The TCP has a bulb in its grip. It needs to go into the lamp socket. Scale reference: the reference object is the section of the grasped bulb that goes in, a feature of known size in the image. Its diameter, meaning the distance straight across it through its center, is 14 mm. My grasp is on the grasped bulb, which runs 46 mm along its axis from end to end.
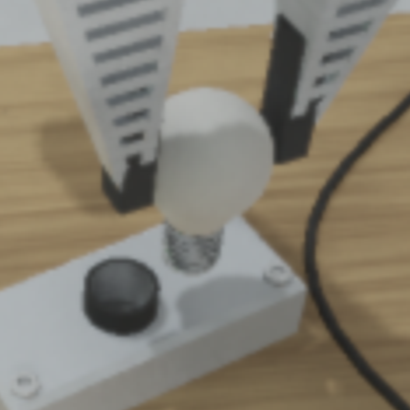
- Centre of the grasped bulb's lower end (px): (189, 254)
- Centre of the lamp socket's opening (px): (121, 285)
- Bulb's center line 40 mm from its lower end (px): (207, 126)
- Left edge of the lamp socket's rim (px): (90, 282)
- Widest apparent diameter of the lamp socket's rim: 63 px
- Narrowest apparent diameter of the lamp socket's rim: 47 px
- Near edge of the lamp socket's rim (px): (118, 309)
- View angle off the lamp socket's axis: 41°
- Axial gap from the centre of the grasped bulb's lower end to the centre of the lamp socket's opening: 8.1 mm
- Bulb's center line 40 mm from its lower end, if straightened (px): (207, 126)
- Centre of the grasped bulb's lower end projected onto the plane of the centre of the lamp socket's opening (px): (186, 277)

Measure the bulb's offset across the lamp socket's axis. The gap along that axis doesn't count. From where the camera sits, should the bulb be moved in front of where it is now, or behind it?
in front

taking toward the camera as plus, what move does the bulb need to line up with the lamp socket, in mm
+4.9 mm
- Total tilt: 0°
